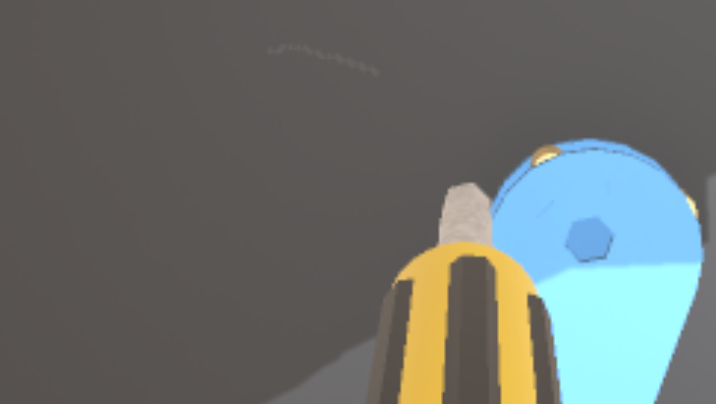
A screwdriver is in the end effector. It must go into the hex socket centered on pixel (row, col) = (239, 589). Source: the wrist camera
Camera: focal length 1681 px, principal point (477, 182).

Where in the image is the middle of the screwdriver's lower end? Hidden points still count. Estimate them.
(466, 204)
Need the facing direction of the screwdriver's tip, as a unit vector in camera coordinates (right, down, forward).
[0.00, -0.25, 0.97]
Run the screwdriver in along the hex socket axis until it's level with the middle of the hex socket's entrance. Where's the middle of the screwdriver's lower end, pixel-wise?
(465, 190)
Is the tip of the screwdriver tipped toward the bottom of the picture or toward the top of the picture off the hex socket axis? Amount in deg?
up, 3 deg
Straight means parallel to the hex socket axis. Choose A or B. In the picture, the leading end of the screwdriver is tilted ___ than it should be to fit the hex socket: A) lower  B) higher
B
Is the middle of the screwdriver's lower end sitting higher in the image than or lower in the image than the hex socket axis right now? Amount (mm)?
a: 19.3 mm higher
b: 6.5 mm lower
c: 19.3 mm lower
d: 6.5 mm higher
d
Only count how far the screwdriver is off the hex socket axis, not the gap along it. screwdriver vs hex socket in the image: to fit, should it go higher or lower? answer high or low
low
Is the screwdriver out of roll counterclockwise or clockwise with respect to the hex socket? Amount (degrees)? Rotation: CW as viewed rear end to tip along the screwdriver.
counterclockwise, 4 deg
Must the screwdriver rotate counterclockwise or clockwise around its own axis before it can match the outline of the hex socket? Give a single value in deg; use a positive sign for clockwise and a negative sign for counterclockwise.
4
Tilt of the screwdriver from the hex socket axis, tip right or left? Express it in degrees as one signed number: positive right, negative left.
1
